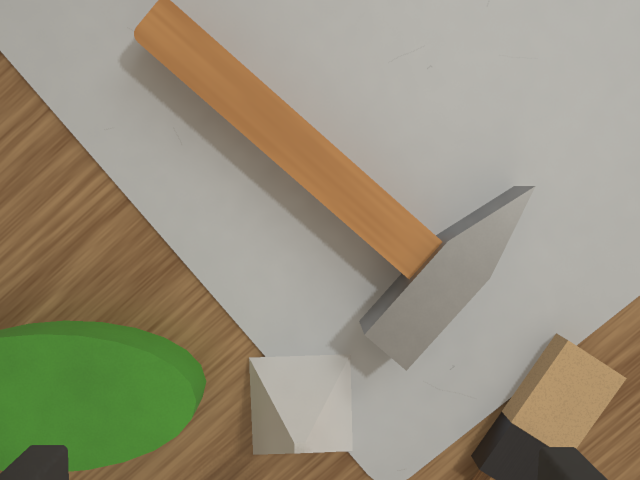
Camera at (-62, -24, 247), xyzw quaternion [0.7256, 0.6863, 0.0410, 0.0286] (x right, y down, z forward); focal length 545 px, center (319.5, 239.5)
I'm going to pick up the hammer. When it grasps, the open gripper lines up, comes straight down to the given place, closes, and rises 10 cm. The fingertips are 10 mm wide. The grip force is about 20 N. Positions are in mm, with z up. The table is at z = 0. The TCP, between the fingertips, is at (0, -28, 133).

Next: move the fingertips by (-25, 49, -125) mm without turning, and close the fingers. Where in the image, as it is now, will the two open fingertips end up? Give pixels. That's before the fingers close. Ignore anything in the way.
(298, 265) and (528, 267)

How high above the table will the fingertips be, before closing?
8 mm

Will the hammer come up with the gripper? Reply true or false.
true

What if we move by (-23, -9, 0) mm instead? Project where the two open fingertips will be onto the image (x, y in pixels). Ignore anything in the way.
(15, 371) and (493, 374)

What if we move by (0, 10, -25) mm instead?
(148, 420) and (535, 422)

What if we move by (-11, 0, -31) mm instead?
(114, 374) and (490, 377)
